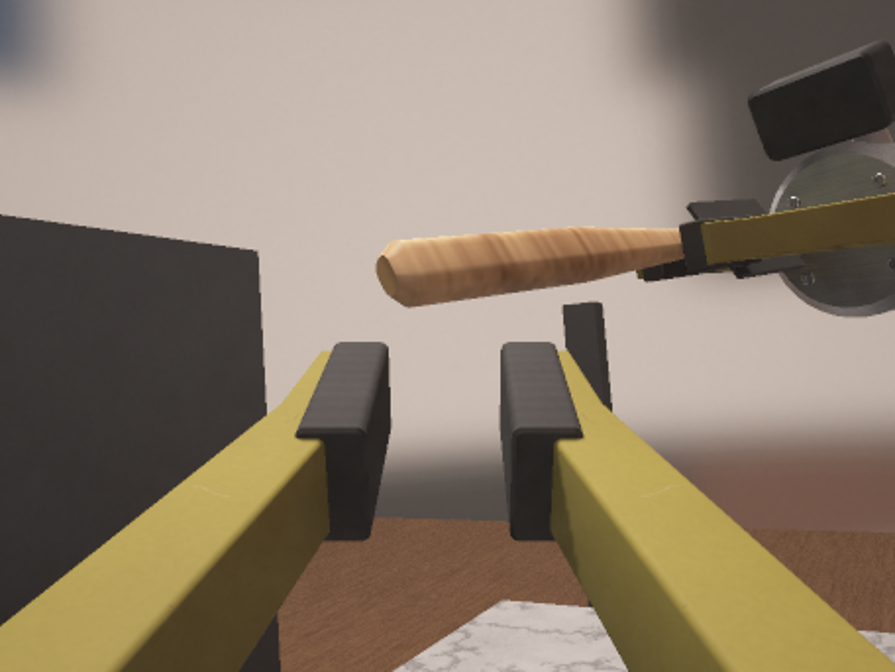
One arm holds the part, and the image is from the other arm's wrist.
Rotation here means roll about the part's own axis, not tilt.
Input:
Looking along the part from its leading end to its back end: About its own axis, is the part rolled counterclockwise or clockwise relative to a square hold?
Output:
counterclockwise

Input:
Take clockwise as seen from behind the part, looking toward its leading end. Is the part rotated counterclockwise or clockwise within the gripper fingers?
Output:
clockwise
